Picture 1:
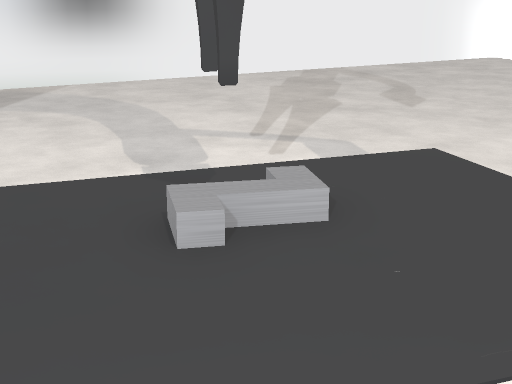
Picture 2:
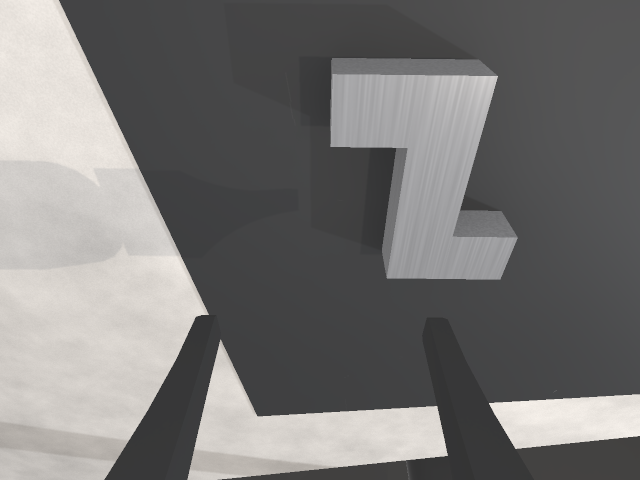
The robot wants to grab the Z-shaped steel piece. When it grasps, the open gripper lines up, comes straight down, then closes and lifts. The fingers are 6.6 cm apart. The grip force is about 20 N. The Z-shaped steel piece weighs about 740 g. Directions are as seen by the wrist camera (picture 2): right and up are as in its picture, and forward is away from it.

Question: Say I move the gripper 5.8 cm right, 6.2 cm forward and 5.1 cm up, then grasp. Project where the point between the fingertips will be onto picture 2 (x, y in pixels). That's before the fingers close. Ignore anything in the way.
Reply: (441, 191)

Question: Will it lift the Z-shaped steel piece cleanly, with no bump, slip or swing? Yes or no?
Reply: Yes

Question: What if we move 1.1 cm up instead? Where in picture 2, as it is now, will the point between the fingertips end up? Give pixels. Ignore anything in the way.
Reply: (321, 291)

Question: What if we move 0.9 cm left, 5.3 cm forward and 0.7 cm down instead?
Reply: (300, 314)

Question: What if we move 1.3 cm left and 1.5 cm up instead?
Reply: (282, 279)

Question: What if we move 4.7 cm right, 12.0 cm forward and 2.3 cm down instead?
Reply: (395, 320)
